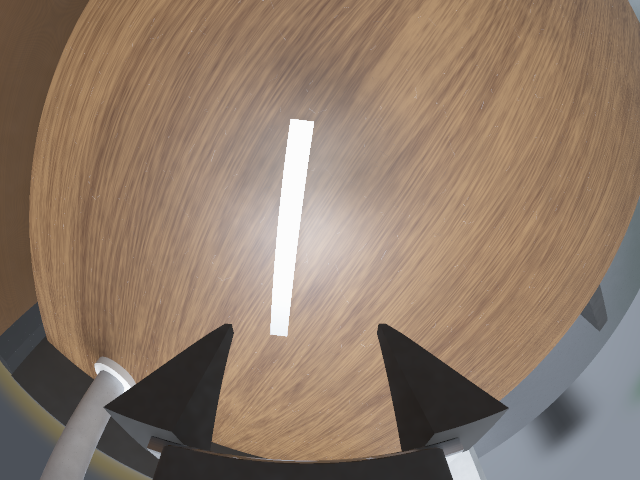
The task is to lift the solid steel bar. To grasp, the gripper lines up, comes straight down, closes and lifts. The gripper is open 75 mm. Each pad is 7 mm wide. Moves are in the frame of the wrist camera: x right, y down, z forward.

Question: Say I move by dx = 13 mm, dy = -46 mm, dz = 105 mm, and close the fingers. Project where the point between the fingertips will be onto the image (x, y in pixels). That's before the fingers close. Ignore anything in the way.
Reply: (326, 239)

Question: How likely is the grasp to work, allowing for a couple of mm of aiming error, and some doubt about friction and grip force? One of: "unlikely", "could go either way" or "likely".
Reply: unlikely

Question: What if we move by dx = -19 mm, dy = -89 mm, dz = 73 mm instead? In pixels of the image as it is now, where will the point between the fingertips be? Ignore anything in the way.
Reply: (285, 184)

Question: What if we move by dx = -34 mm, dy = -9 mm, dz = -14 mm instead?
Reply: (229, 318)

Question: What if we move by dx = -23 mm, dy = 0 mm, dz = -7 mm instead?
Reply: (257, 333)

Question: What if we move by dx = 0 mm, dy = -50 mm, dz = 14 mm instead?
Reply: (305, 232)
